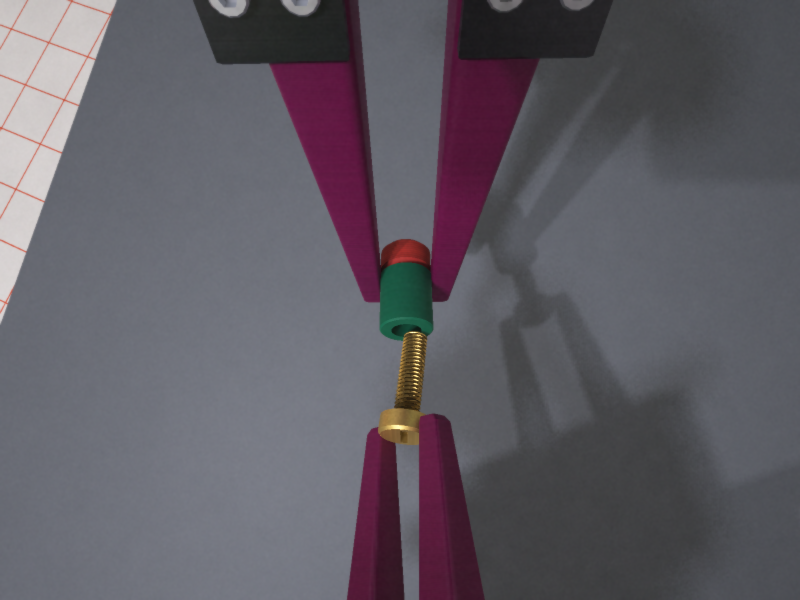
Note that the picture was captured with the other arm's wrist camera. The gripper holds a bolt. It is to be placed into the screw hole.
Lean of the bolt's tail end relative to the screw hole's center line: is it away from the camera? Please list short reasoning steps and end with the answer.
If it were straight, the bolt would be seen about 66° from end-on
It's seen about 60° from end-on
Its tail end leans 66 - 60 = 6° towards the camera, so its leading end points away from the camera
Answer: no
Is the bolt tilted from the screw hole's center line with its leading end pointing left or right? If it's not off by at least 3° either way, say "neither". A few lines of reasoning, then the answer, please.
Leading end at (415, 336)
20 mm back along its center line: (406, 415)
If it were straight, that would be at (417, 418)
The difference has a component of 11.0 px left
At about 4.52 px/mm, that's 11.0 / 4.52 = 2.4 mm
Its tail end leans asin(2.4 / 20) = 7° that way, so its leading end points right
Answer: right
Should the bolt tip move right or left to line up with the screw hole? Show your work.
Leading end at (415, 336), screw hole at (406, 330)
Gap along the axis ≈ 0.6 mm
Pushed straight in, it lands at (415, 334)
Its miss has a component of 9.1 px right
Scale that way ≈ 4.09 px/mm
Offset = 9.1 / 4.09 = 2.2 mm
Answer: left
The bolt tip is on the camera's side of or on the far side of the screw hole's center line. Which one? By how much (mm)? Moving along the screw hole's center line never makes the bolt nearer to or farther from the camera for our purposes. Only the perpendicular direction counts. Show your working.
Leading end at (415, 336), screw hole at (406, 330)
Gap along the axis ≈ 0.6 mm
Pushed straight in, it lands at (415, 334)
Its miss has a component of 4.1 px away from the camera
Scale that way ≈ 1.72 px/mm
Offset = 4.1 / 1.72 = 2.4 mm
Answer: 2.4 mm to the far side
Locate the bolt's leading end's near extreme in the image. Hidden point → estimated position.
(415, 330)
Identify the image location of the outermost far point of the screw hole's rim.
(406, 336)
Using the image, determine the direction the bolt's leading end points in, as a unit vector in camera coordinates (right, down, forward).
[0.12, -0.81, 0.57]
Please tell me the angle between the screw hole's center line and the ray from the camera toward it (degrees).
65
